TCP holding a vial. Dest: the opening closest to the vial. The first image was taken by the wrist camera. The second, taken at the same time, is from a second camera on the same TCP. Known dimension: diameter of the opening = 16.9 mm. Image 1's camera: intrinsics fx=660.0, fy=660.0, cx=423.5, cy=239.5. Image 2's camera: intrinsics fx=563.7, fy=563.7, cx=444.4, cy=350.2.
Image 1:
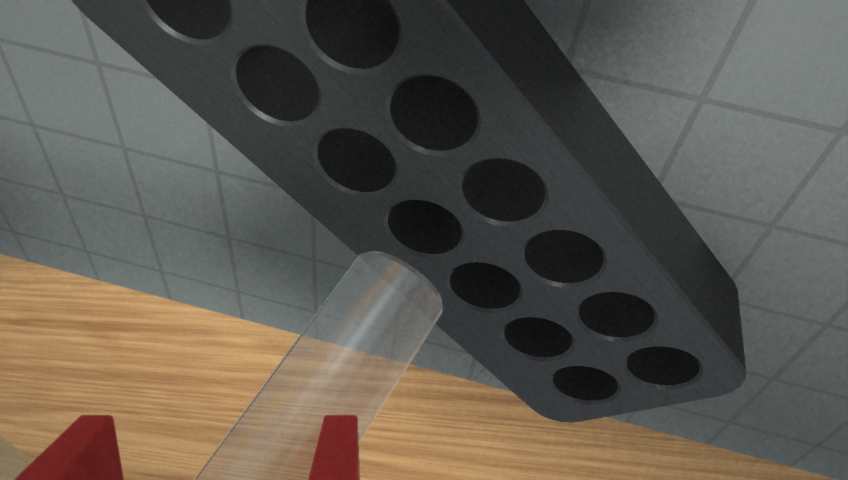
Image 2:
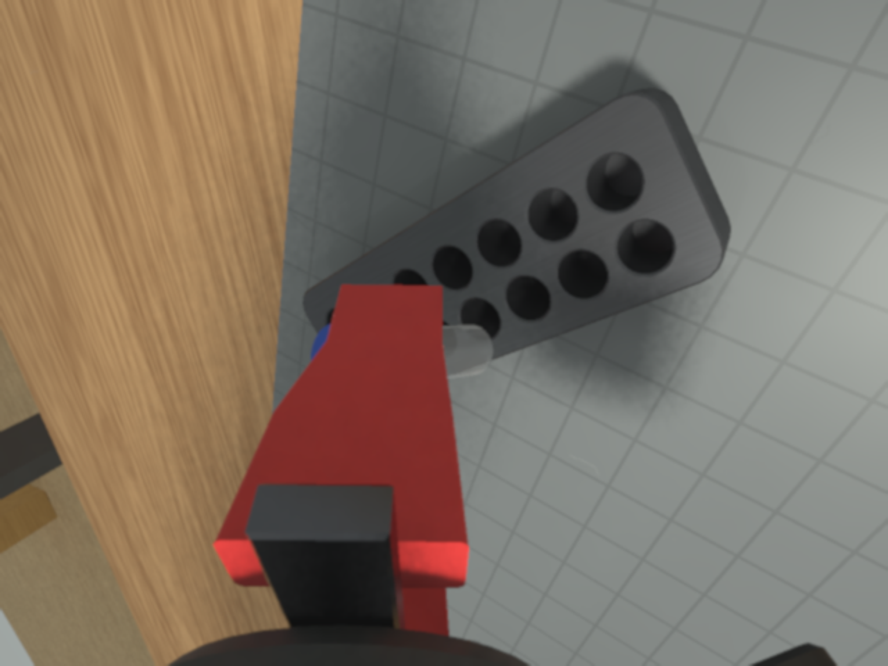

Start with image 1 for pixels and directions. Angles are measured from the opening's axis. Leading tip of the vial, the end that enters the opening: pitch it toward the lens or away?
Away
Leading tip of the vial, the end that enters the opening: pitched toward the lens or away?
Toward the lens
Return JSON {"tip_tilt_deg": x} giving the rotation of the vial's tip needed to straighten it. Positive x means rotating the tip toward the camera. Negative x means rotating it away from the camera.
{"tip_tilt_deg": -16}
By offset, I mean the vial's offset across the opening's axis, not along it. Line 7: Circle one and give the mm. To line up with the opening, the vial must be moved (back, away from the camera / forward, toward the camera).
Forward, toward the camera, 1.4 mm
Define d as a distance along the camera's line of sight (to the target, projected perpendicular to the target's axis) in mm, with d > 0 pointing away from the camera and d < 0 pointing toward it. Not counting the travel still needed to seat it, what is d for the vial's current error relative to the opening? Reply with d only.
1.4
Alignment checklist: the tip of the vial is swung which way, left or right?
right
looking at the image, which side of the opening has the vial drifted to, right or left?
right
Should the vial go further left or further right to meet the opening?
left
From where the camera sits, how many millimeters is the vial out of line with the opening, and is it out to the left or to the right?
4.6 mm, to the right
